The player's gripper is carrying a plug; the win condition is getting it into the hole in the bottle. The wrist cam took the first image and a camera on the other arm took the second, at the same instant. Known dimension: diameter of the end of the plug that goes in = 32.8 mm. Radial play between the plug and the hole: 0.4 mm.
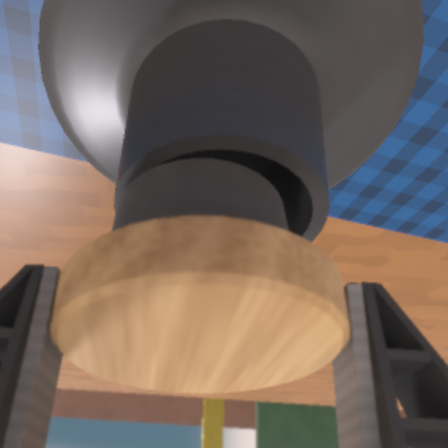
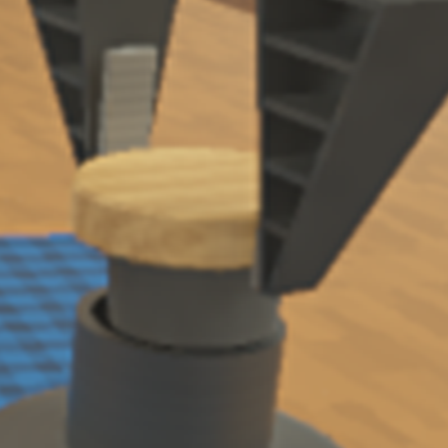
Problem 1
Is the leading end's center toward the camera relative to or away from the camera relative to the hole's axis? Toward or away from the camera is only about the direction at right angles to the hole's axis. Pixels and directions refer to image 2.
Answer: Toward
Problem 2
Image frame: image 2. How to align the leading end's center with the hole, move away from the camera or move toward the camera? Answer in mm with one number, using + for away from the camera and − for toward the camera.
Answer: 2.8
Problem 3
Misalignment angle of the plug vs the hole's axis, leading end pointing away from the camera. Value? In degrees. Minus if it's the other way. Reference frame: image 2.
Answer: -1
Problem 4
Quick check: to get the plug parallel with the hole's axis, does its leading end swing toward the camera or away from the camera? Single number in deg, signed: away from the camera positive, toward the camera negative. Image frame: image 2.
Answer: 1
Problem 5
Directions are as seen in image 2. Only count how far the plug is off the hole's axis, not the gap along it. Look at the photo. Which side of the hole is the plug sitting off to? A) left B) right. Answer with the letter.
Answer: B
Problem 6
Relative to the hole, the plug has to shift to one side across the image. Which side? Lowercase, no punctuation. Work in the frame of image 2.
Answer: left
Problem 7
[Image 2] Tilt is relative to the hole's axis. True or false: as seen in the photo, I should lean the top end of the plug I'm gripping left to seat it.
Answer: False
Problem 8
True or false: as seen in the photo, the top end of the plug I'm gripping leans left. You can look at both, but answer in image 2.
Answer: True
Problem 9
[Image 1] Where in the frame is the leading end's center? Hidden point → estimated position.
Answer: (200, 222)
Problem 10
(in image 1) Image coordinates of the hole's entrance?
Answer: (219, 219)
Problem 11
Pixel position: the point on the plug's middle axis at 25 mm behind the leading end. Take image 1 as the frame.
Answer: (199, 347)
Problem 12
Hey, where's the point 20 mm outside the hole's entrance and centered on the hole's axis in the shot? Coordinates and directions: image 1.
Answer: (216, 316)
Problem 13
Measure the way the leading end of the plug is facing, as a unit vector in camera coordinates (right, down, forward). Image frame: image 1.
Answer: [0.01, -0.91, 0.42]
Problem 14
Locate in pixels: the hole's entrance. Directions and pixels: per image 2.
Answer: (181, 316)
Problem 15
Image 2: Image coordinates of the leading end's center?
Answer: (193, 318)
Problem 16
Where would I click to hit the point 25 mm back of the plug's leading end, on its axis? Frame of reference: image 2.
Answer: (200, 185)
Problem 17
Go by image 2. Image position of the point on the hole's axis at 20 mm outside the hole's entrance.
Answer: (192, 212)
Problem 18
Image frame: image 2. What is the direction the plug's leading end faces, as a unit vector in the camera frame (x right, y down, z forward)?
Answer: [-0.03, 0.93, 0.36]
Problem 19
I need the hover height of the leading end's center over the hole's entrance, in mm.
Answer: 1.0 mm
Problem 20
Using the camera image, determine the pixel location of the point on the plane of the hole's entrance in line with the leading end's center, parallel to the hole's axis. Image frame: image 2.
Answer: (192, 323)
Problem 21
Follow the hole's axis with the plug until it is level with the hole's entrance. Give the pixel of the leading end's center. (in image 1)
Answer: (200, 218)
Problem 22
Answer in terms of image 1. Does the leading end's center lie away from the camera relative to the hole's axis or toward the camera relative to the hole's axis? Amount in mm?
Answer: 0.0 mm
